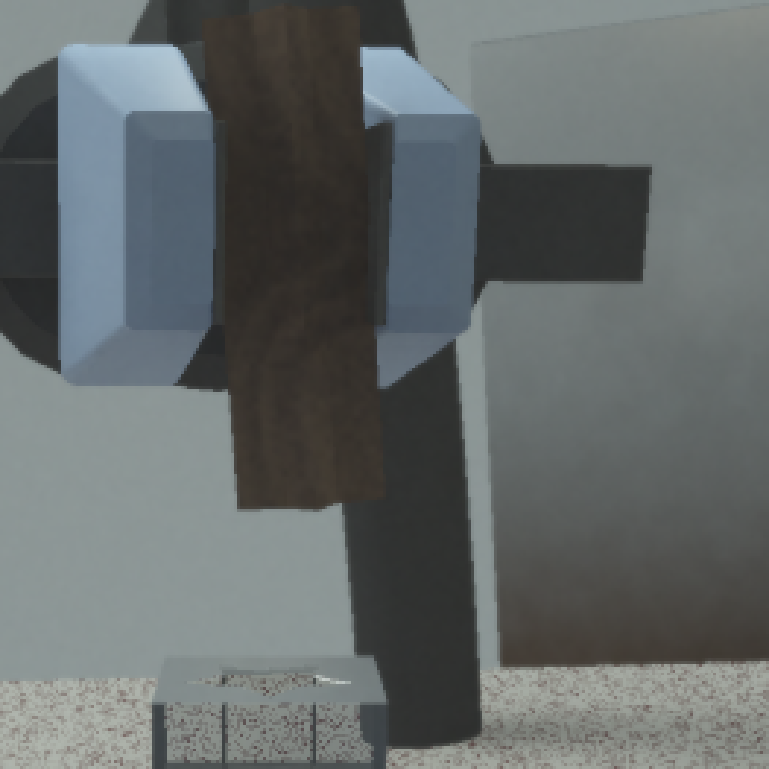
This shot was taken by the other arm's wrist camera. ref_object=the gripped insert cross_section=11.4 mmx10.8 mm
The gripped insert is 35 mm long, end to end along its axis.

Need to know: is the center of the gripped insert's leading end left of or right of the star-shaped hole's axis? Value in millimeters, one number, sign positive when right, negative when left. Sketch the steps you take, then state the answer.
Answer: Tip at (309, 501), star-shaped hole at (269, 678)
Gap along the axis ≈ 15.4 mm
Pushed straight in, it lands at (307, 695)
Its miss has a component of 38.1 px right
Scale that way ≈ 12.29 px/mm
Offset = 38.1 / 12.29 = 3.1 mm
Final answer: 3.1
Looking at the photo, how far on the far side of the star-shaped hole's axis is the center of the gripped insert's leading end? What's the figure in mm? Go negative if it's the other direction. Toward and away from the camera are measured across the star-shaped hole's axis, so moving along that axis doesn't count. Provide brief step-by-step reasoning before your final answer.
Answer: Tip at (309, 501), star-shaped hole at (269, 678)
Gap along the axis ≈ 15.4 mm
Pushed straight in, it lands at (307, 695)
Its miss has a component of 16.8 px closer to the camera
Scale that way ≈ 2.52 px/mm
Offset = 16.8 / 2.52 = 6.7 mm
Final answer: -6.7
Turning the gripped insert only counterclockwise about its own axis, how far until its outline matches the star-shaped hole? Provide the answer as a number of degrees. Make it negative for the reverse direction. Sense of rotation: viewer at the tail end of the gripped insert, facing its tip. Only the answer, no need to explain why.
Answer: -4
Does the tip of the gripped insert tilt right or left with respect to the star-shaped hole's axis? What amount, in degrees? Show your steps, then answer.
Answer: Tip at (309, 501)
30 mm back along its center line: (282, 94)
If it were straight, that would be at (313, 93)
The difference has a component of 30.2 px left
At about 13.61 px/mm, that's 30.2 / 13.61 = 2.2 mm
Its tail end leans asin(2.2 / 30) = 4° that way, so its tip points right
Final answer: 4 degrees right
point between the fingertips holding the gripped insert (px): (302, 224)
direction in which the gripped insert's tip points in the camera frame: [0.08, 0.97, 0.24]
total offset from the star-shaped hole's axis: 7.4 mm
